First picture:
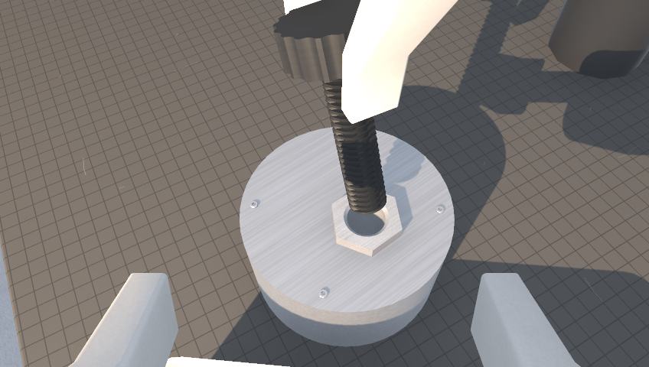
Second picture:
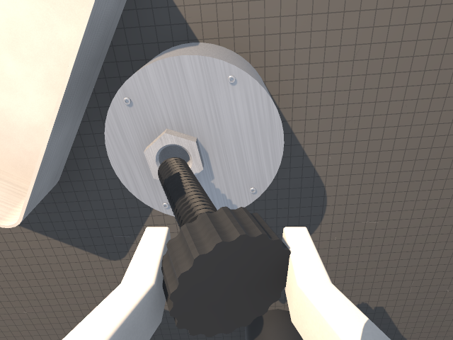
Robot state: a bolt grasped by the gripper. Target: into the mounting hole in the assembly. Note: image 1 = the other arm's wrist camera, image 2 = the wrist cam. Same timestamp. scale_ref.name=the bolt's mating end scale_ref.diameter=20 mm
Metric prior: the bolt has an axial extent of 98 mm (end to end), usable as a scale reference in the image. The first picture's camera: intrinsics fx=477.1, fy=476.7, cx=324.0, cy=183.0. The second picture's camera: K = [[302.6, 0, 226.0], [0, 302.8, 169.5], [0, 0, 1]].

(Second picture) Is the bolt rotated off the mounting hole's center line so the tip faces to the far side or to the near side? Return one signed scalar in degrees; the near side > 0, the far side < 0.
-9
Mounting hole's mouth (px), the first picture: x=366, y=216
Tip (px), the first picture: x=368, y=202
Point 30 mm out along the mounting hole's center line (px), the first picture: x=369, y=185
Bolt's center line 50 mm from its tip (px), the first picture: x=351, y=118
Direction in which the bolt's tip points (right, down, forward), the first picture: [0.20, 0.78, 0.59]
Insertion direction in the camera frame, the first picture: [0.02, 0.56, 0.83]
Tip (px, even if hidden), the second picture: x=173, y=171
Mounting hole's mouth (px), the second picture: x=174, y=160
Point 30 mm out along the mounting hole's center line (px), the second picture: x=166, y=185
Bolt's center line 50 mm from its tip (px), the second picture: x=196, y=215
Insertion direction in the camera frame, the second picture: [-0.01, -0.48, 0.87]
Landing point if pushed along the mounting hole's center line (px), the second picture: x=175, y=162
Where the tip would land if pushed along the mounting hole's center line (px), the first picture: x=366, y=214
